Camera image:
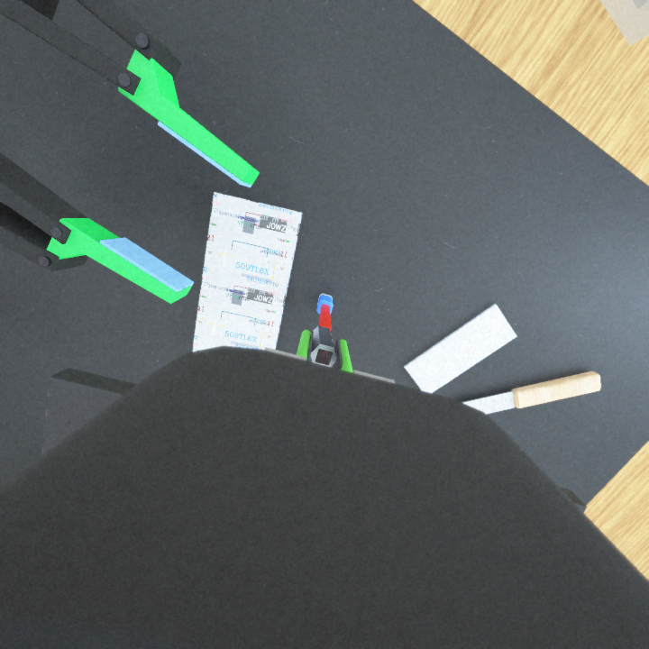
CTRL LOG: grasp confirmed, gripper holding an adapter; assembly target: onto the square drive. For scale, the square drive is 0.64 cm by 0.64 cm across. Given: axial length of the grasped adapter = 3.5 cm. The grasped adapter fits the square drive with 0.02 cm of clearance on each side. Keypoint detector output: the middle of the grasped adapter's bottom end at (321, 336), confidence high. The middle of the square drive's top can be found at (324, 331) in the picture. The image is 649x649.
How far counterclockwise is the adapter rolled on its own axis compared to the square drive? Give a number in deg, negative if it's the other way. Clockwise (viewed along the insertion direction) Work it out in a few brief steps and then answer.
Across its leading end, its midline runs from (310, 333) to (331, 338)
Matched to the square drive, that would run from (310, 333) to (331, 339)
So it's rolled about 1° counterclockwise
=> 1
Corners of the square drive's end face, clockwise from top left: (321, 325), (331, 328), (328, 338), (318, 335)
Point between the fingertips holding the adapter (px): (323, 342)
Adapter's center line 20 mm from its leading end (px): (322, 347)
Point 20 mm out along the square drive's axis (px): (324, 341)
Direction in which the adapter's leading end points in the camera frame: [-0.05, -0.22, 0.97]
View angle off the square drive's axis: 16°
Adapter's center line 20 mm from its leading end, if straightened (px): (320, 347)
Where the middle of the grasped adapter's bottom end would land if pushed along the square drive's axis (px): (321, 330)
